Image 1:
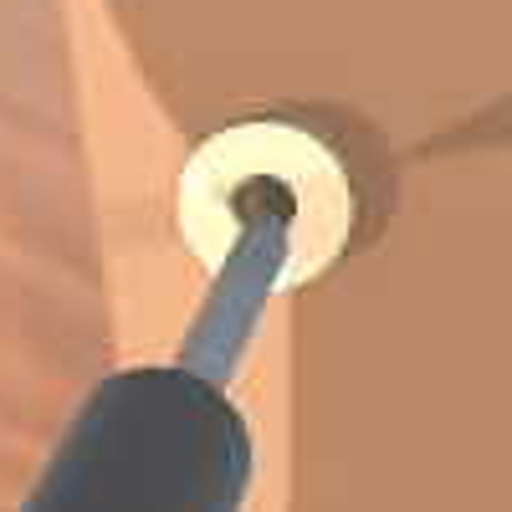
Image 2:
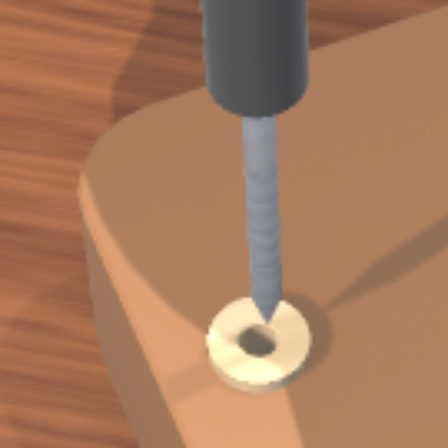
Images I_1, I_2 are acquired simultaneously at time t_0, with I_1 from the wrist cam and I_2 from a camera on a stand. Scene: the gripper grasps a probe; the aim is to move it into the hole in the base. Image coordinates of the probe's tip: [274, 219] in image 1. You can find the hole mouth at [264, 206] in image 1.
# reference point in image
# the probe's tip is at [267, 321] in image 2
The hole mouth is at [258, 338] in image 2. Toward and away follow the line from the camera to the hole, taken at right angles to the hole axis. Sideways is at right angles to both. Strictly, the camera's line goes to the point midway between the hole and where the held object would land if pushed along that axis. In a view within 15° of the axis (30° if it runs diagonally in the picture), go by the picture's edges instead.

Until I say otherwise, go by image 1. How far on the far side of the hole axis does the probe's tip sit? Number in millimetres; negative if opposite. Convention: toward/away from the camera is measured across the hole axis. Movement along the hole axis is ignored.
-0.5
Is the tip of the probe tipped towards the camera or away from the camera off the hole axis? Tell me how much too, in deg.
0 degrees
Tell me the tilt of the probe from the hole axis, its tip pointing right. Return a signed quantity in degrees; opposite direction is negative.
0
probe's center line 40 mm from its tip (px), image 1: [154, 463]
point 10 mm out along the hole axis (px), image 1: [238, 257]
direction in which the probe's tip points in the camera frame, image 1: [0.04, -0.29, 0.96]
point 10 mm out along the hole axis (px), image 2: [256, 282]
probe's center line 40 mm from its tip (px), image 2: [257, 69]
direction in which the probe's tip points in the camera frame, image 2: [0.05, 0.70, 0.72]
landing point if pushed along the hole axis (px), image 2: [268, 336]
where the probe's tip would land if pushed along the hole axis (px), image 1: [281, 206]
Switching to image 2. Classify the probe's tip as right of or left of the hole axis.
right
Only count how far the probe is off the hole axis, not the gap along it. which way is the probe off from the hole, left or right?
right
